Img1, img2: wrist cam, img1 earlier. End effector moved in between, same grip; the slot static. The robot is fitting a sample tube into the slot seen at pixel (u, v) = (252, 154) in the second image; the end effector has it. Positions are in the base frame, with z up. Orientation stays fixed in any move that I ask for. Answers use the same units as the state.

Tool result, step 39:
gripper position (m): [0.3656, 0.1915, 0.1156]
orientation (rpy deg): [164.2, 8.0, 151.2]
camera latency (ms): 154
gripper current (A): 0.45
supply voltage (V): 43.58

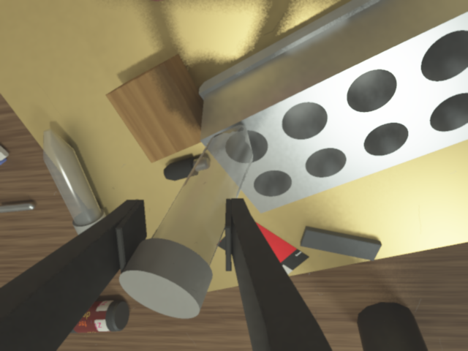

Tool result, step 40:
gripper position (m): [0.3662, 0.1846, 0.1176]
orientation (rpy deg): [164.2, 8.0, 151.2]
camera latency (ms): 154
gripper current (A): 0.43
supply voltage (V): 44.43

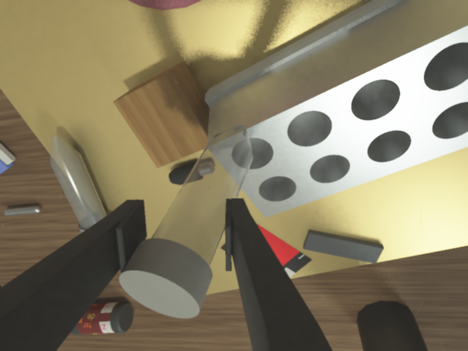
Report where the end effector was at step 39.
[0.3656, 0.1915, 0.1156]
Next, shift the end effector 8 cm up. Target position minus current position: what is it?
[0.0000, 0.0000, 0.0800]
